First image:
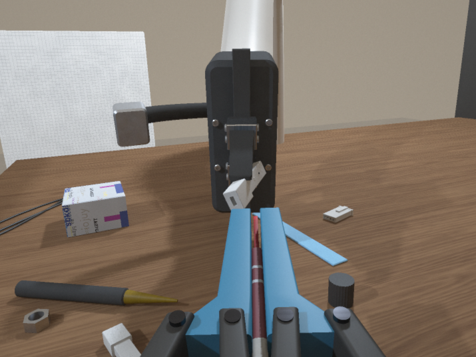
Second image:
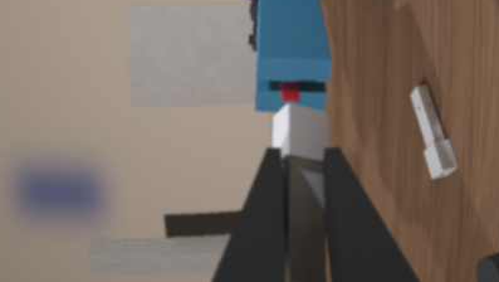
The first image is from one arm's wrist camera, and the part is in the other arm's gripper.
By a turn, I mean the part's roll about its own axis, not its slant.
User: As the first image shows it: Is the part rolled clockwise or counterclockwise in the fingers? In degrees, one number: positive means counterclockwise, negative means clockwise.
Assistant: 24.7
